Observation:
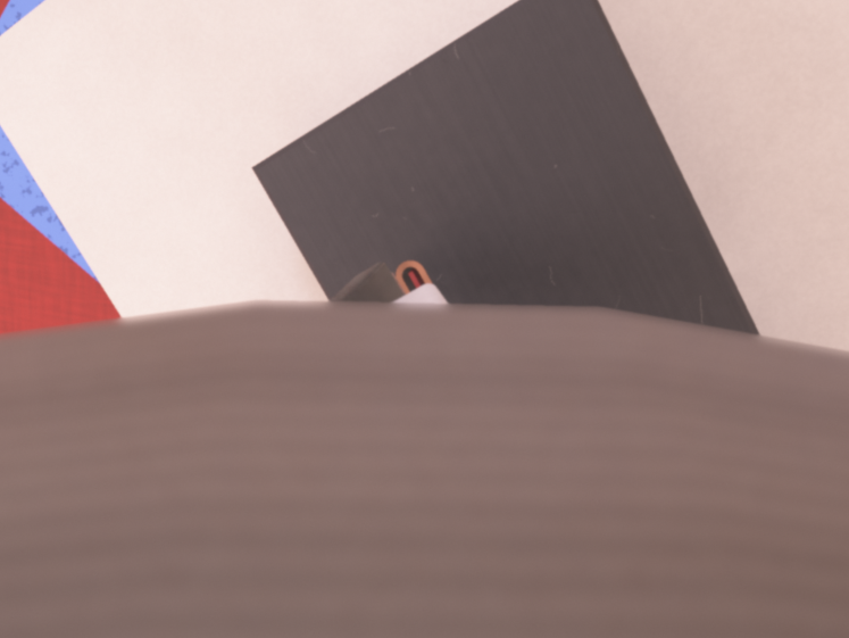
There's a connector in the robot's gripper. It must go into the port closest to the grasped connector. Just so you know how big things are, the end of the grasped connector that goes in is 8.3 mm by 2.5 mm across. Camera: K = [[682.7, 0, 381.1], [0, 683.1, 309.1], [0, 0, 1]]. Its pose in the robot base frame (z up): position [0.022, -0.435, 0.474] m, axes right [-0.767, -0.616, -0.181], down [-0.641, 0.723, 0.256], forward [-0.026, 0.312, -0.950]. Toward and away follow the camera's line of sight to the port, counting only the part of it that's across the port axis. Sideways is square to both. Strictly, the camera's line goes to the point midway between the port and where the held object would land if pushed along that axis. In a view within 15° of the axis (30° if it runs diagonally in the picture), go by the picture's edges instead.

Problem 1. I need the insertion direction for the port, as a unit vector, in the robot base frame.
[0.00, 0.00, -1.00]
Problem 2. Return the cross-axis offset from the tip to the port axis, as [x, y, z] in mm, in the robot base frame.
[-2.5, -0.9, 0.0]
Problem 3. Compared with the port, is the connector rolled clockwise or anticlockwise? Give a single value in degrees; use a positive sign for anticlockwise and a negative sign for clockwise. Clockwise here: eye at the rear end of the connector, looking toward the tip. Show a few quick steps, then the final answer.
Across its tip, its midline runs from (383, 271) to (411, 318)
Matched to the port, that would run from (384, 271) to (410, 318)
So it's rolled about 2° anticlockwise
=> 2
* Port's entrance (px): (419, 291)
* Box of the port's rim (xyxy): [401, 266, 437, 315]
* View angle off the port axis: 15°
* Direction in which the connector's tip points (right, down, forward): [0.16, -0.23, 0.96]
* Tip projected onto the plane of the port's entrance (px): (404, 285)
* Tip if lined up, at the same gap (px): (414, 301)
